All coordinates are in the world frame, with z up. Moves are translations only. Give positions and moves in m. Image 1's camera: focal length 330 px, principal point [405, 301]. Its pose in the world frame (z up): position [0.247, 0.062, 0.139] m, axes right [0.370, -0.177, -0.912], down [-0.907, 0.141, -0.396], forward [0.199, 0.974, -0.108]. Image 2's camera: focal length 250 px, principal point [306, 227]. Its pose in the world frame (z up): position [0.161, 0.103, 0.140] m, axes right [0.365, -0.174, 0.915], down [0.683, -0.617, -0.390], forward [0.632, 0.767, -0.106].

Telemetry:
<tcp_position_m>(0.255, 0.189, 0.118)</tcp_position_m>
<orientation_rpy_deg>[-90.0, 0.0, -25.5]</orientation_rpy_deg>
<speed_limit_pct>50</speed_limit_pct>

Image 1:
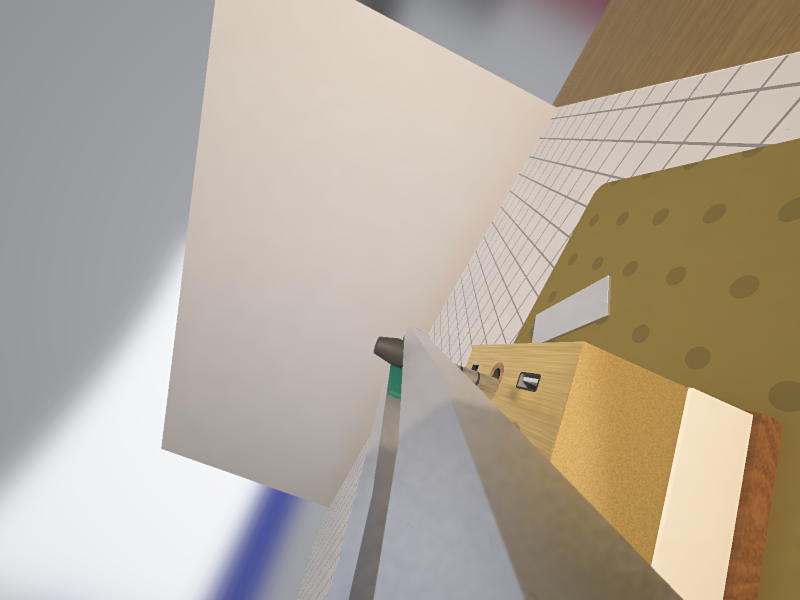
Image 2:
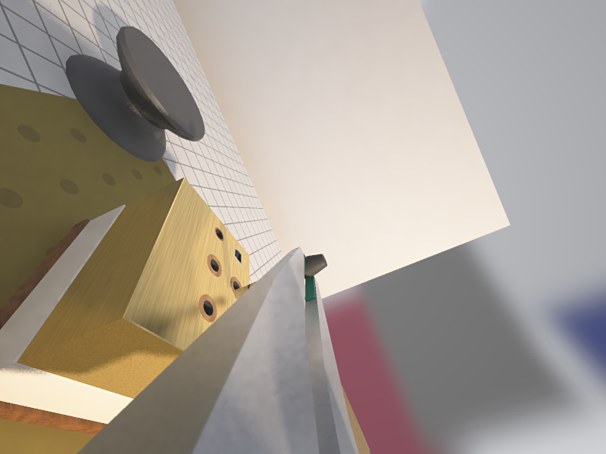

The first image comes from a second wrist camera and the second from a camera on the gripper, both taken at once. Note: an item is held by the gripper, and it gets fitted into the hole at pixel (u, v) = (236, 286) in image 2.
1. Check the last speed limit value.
50%
